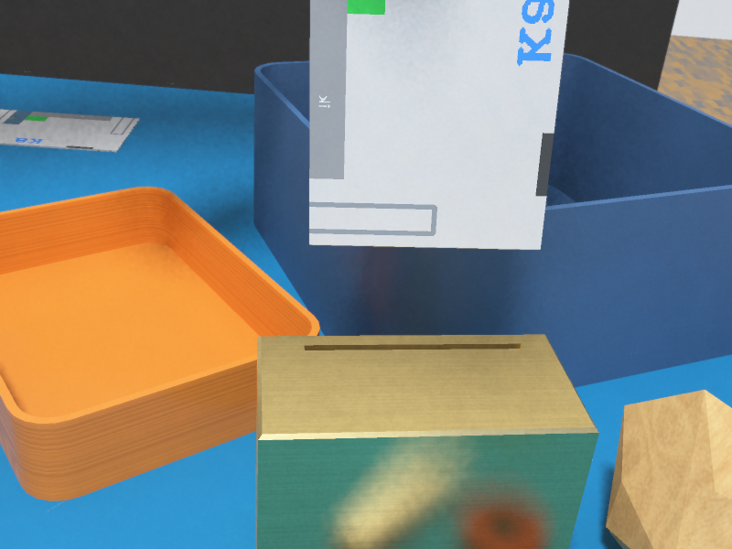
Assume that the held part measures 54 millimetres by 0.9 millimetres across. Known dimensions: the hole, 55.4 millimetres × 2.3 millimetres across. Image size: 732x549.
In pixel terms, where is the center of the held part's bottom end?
(424, 247)
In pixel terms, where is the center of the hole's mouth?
(415, 347)
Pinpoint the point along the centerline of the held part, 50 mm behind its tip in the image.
(438, 25)
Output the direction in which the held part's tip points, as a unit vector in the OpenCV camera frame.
[-0.03, 0.92, 0.38]
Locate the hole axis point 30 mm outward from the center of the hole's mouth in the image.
(427, 240)
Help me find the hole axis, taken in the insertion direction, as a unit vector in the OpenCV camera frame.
[-0.07, 0.87, 0.49]
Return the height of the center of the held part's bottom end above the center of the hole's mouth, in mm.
28.1 mm
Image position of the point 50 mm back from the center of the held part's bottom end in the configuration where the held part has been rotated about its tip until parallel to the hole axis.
(450, 30)
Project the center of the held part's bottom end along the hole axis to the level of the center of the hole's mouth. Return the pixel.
(413, 346)
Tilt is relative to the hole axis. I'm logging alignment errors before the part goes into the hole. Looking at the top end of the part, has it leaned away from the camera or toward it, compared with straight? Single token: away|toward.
away
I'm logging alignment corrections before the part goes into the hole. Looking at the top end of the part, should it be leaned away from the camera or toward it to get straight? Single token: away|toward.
toward
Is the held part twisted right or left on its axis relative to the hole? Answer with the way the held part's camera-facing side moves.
Left
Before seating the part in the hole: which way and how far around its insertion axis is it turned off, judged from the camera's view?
clockwise 6.2°
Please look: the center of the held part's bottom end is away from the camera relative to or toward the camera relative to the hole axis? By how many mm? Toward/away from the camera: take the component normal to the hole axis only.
Toward, 0.1 mm
